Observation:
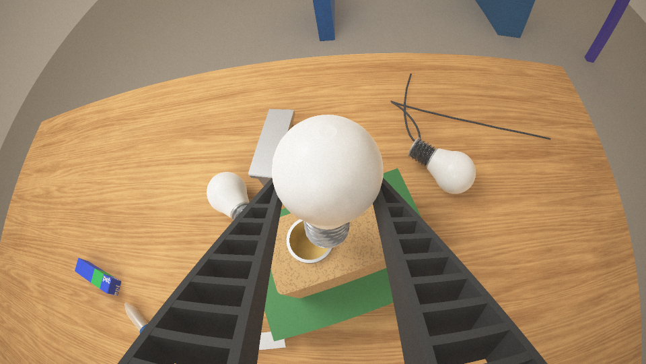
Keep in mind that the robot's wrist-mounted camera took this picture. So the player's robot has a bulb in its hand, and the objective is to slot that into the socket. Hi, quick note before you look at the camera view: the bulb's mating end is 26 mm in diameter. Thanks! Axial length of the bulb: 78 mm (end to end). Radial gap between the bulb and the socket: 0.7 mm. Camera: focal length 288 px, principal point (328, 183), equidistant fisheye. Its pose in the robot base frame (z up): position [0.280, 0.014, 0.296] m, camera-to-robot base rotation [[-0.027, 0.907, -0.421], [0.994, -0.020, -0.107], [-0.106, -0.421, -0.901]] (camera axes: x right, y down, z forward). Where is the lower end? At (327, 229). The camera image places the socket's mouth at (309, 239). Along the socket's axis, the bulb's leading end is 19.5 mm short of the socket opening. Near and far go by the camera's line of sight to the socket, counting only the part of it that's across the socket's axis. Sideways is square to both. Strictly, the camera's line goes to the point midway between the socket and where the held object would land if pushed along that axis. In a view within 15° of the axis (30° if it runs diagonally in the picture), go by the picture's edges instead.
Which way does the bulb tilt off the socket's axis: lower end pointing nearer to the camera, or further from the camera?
Nearer

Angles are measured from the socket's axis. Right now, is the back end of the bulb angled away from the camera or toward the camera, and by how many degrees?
Away from the camera, 6 degrees

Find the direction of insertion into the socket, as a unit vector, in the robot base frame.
[0.00, 0.00, -1.00]

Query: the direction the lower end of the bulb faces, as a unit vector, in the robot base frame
[0.18, -0.11, -0.98]

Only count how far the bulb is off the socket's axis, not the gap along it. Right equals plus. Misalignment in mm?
12.2 mm

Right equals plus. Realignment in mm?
-12.2 mm

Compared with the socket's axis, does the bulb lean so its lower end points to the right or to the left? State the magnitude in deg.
11° left

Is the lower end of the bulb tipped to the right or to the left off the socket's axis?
Left

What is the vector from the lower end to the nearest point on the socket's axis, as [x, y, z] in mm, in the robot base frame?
[1.3, -13.4, 0.0]

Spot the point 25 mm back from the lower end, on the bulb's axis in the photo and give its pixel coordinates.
(327, 207)

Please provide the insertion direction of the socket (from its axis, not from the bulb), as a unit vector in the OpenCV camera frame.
[0.11, 0.42, 0.90]

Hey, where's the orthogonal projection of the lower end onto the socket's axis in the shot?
(304, 231)

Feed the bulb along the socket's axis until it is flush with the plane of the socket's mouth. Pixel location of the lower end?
(330, 237)
